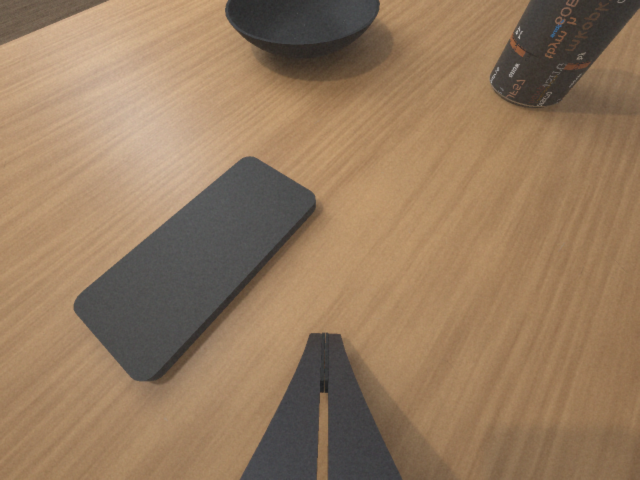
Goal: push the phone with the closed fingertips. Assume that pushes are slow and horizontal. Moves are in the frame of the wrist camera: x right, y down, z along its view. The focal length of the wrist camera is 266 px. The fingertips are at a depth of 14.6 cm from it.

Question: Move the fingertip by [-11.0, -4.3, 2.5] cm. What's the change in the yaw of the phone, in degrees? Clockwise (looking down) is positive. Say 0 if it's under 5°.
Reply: 42
